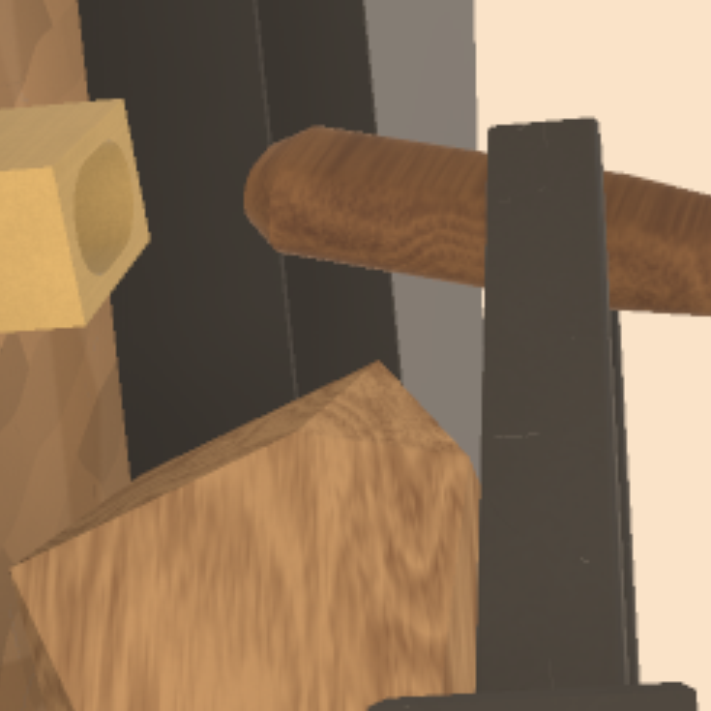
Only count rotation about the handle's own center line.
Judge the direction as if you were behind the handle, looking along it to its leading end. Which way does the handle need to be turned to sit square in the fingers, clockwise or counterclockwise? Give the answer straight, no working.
Counterclockwise
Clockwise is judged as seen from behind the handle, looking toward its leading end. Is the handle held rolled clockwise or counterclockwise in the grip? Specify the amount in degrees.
18° clockwise
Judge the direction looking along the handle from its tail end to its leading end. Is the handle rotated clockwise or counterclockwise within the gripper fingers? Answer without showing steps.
Clockwise
